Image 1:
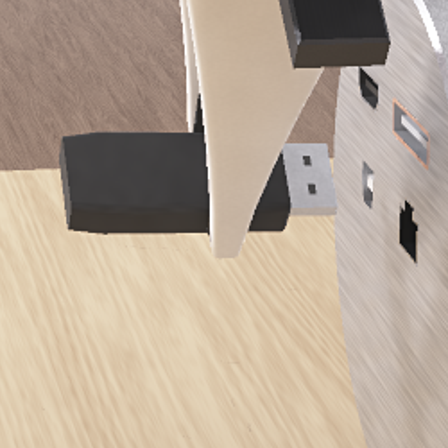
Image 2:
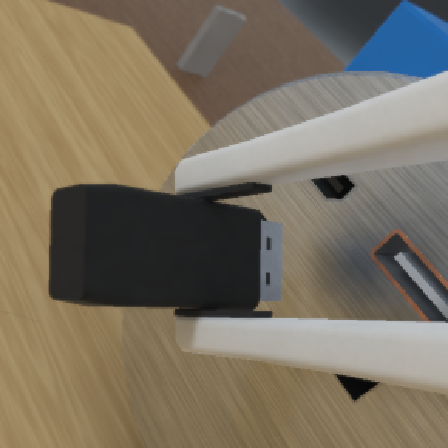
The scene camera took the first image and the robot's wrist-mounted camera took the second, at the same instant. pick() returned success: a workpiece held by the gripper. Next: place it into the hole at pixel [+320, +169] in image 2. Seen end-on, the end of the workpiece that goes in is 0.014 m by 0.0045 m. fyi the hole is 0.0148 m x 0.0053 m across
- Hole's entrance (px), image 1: (368, 89)
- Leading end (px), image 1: (330, 181)
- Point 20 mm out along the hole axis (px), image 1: (261, 91)
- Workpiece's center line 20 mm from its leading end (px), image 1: (221, 182)
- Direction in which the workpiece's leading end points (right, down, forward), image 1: [0.93, -0.06, 0.36]
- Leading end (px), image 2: (271, 263)
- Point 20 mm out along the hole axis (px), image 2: (252, 155)
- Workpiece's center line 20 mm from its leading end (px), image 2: (198, 256)
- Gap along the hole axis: 9.7 mm
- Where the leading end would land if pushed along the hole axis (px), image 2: (303, 265)
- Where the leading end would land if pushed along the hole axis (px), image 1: (382, 180)
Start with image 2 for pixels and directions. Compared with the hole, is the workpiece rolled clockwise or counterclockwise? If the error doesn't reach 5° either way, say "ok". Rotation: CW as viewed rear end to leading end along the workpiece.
Clockwise
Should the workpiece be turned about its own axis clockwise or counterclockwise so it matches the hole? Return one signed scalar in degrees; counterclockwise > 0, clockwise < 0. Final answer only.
40
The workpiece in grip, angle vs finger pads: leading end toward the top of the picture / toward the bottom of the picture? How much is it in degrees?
Down, 2°
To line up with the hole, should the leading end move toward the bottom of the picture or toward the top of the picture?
Up
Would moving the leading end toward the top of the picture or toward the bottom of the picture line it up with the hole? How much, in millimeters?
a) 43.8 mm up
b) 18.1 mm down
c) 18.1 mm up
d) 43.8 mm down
c
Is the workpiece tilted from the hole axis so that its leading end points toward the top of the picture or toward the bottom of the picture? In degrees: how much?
Down, 1°
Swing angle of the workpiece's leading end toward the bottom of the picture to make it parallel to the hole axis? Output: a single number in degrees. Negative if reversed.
-1
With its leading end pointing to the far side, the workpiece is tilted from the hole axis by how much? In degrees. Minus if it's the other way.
1
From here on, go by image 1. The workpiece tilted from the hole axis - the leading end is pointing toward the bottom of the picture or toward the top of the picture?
Down
